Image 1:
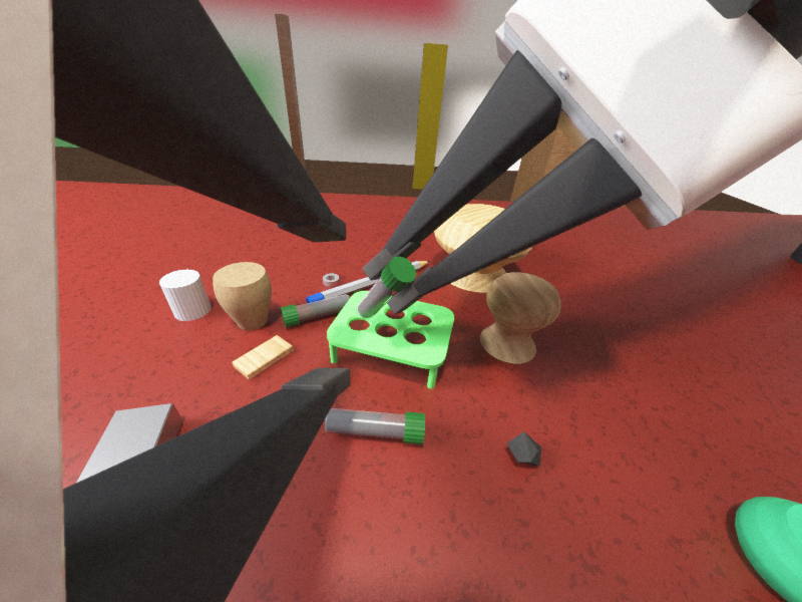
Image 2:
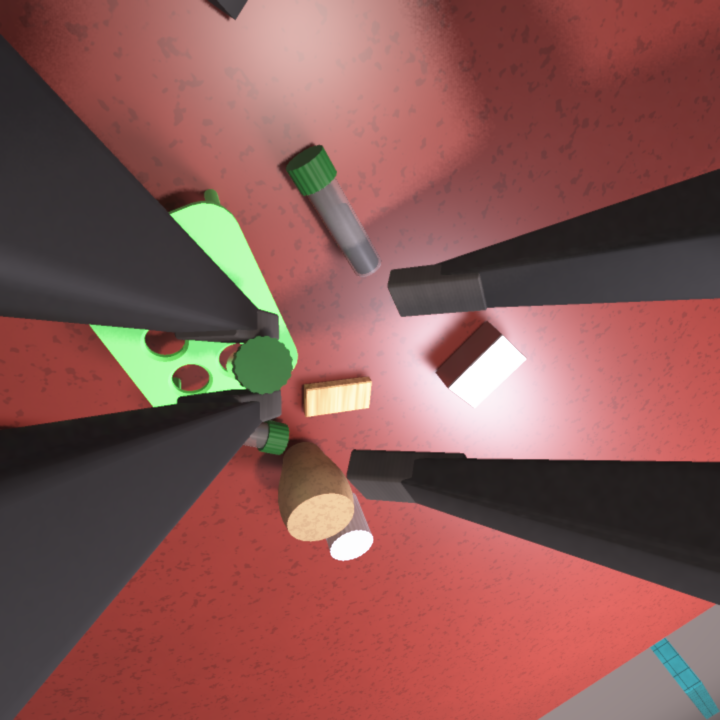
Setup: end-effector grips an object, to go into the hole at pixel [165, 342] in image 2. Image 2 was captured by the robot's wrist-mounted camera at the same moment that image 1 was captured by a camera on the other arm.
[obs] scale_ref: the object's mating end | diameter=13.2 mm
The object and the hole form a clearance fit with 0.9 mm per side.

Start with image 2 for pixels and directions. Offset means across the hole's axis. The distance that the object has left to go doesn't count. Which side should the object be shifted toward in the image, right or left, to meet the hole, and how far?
Left, 28.1 mm
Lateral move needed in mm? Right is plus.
-28.1 mm
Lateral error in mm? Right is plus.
28.1 mm
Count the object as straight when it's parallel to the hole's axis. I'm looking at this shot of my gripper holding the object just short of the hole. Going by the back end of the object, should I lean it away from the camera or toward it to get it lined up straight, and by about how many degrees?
Away from the camera, 33.2°
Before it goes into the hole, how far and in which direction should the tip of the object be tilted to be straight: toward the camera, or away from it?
33.2° toward the camera
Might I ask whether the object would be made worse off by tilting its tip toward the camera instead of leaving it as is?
No
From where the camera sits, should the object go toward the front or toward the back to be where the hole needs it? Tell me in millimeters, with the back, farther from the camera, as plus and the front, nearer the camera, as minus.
-5.2 mm
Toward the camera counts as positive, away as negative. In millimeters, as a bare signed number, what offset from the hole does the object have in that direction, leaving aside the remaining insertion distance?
-5.2
